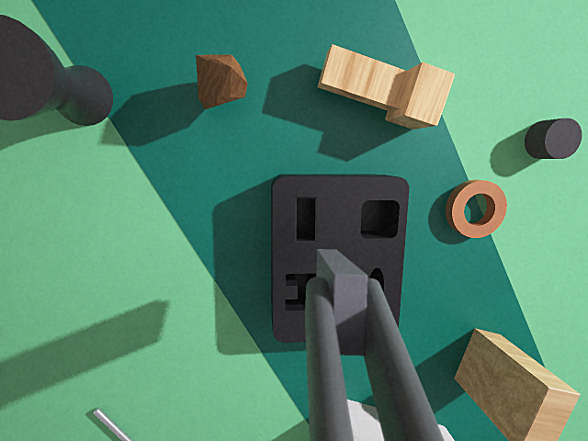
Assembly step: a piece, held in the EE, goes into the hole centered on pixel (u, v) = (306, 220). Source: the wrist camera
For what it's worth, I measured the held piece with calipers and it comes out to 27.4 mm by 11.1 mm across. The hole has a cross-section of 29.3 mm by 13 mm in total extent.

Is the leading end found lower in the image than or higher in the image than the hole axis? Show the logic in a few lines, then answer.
Leading end at (326, 273), hole at (306, 220)
Gap along the axis ≈ 42.1 mm
Pushed straight in, it lands at (313, 252)
Its miss has a component of 31.8 px down in the image
Scale that way ≈ 1.41 px/mm
Offset = 31.8 / 1.41 = 22.6 mm
Final answer: lower

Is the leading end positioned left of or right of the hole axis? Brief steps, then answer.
Leading end at (326, 273), hole at (306, 220)
Gap along the axis ≈ 42.1 mm
Pushed straight in, it lands at (313, 252)
Its miss has a component of 8.0 px right
Scale that way ≈ 1.43 px/mm
Offset = 8.0 / 1.43 = 5.6 mm
Final answer: right

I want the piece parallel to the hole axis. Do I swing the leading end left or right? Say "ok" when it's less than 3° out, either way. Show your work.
Leading end at (326, 273)
50 mm back along its center line: (337, 294)
If it were straight, that would be at (349, 313)
The difference has a component of 11.7 px left
At about 2.3 px/mm, that's 11.7 / 2.3 = 5.1 mm
Its rear end leans asin(5.1 / 50) = 6° that way, so its leading end points right
Final answer: left

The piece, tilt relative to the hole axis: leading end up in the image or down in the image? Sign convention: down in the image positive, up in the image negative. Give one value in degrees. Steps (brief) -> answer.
Leading end at (326, 273)
50 mm back along its center line: (337, 294)
If it were straight, that would be at (349, 313)
The difference has a component of 19.1 px up in the image
At about 2.19 px/mm, that's 19.1 / 2.19 = 8.7 mm
Its rear end leans asin(8.7 / 50) = 10° that way, so its leading end points down in the image
Final answer: 10
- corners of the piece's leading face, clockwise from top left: (317, 248), (336, 249), (334, 297), (315, 296)
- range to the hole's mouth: 22.7 cm
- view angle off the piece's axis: 12°
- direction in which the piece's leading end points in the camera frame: [0.00, -0.02, 1.00]
